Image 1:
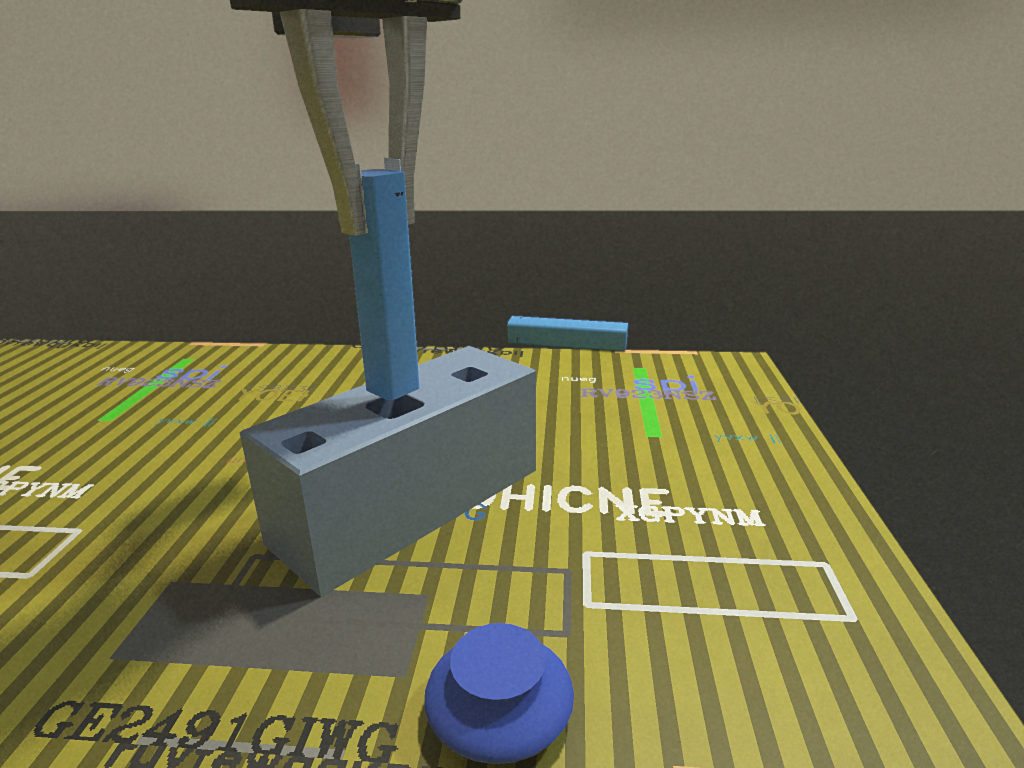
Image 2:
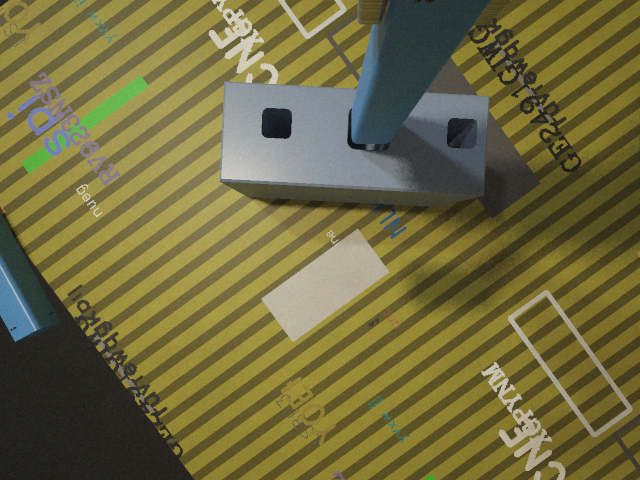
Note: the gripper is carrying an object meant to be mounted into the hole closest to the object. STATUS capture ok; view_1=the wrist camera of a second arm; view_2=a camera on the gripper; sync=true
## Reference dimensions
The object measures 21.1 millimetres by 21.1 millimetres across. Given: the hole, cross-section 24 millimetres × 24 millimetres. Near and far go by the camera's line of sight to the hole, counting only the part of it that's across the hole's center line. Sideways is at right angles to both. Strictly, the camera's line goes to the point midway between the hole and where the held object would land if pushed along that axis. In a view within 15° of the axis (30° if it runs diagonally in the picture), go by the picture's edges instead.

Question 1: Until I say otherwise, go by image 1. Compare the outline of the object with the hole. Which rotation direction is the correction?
Clockwise
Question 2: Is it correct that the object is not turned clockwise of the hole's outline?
Yes
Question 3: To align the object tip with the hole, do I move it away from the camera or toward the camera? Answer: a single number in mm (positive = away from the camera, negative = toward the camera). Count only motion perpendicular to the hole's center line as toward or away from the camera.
-1.1
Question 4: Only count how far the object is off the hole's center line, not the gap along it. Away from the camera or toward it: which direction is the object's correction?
Toward the camera.
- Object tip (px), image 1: [392, 388]
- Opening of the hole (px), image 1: [394, 404]
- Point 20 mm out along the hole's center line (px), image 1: [391, 369]
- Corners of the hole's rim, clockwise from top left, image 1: [361, 405], [399, 390], [427, 404], [389, 420]
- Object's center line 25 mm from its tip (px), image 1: [388, 342]
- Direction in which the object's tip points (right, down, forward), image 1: [0.01, 0.91, 0.42]
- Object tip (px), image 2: [371, 124]
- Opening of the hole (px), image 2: [369, 128]
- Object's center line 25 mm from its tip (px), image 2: [380, 103]
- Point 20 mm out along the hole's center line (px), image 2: [376, 113]
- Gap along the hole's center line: 8.8 mm
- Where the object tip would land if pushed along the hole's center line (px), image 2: [368, 130]
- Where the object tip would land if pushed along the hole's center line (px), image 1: [394, 403]
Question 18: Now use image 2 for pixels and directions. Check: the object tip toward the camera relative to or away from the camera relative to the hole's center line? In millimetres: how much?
1.1 mm toward
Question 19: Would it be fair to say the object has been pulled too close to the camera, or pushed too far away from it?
pulled
